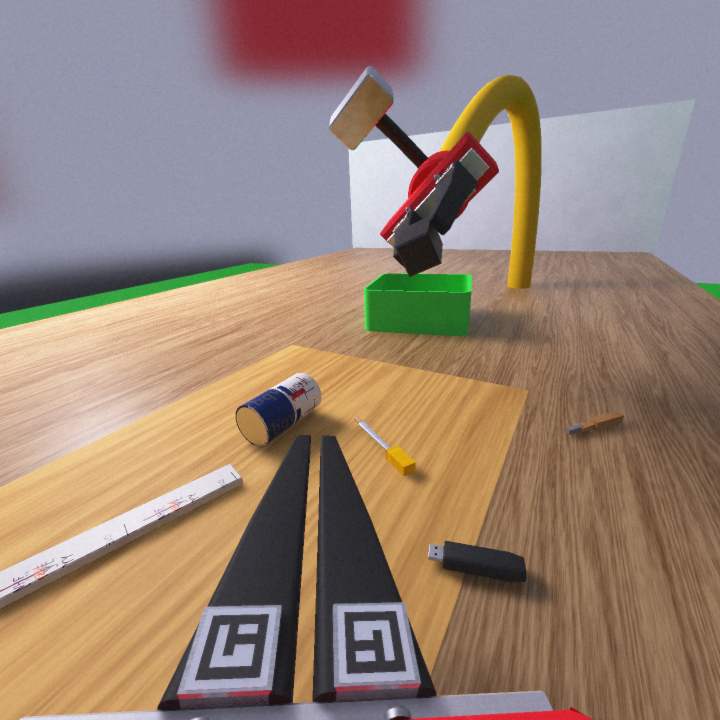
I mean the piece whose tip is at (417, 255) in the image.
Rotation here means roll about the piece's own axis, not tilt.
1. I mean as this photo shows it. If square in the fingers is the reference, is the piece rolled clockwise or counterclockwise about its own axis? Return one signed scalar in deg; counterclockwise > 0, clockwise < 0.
-21.4

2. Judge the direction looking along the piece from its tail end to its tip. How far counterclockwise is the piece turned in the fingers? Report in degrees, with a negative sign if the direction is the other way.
+21.4

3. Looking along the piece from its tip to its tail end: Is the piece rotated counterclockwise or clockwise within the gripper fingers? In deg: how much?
Clockwise, 21.4°

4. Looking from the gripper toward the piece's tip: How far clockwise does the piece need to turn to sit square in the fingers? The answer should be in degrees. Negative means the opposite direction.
+21.4
